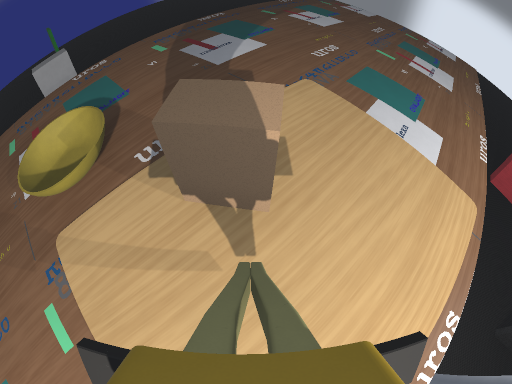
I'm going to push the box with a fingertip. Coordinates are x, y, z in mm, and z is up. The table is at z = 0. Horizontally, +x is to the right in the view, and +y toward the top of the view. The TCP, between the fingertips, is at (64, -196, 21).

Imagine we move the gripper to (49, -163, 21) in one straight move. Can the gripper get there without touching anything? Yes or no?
Yes

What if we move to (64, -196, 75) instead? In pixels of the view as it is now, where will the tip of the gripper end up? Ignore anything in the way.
(250, 247)

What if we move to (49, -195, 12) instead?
(231, 271)
